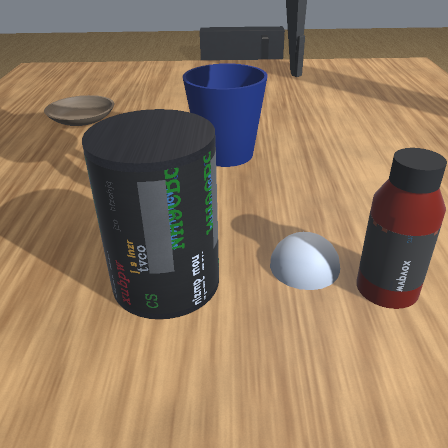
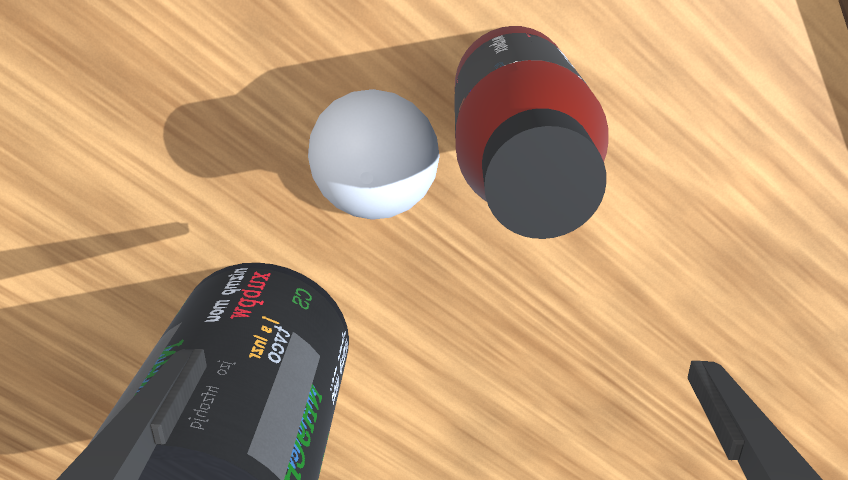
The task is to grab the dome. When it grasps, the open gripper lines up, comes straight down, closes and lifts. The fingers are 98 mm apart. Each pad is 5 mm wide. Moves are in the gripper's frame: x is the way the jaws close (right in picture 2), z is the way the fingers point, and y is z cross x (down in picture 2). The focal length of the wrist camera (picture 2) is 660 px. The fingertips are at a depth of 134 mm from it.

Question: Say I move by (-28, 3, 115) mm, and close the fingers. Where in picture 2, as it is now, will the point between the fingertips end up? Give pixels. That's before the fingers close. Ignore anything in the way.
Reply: (370, 172)

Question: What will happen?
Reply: It slips out of the fingers as they lift.
